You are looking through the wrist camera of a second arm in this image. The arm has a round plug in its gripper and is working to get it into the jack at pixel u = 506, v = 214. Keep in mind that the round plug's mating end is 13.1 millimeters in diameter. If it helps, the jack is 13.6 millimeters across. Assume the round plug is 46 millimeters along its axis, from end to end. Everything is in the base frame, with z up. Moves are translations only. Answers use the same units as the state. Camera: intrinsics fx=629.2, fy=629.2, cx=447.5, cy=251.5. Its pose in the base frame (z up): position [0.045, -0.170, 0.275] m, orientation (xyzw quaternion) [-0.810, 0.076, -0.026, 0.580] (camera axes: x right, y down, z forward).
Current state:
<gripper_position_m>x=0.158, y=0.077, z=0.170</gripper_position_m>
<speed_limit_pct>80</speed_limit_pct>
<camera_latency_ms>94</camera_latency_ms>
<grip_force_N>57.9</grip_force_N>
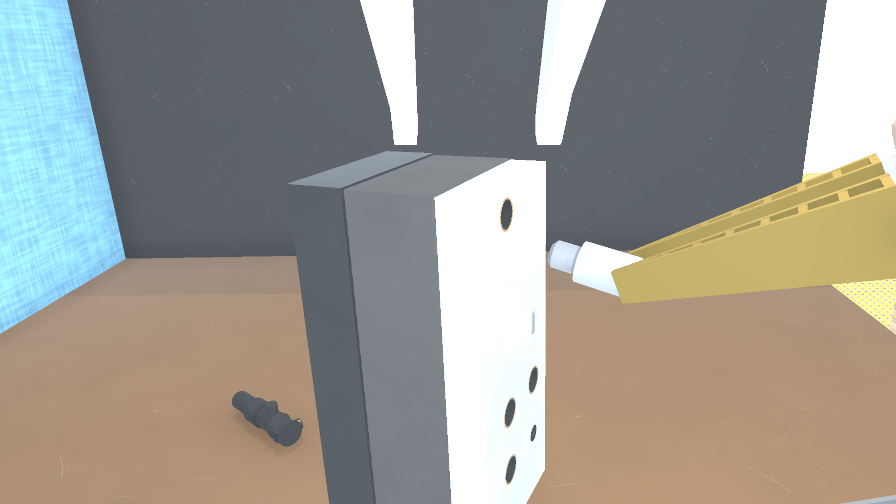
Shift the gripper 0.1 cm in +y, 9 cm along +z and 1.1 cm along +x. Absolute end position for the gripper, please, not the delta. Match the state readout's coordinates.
x=0.169, y=0.078, z=0.260
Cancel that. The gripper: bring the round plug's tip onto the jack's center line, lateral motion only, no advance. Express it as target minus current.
x=-0.011, y=-0.015, z=0.022
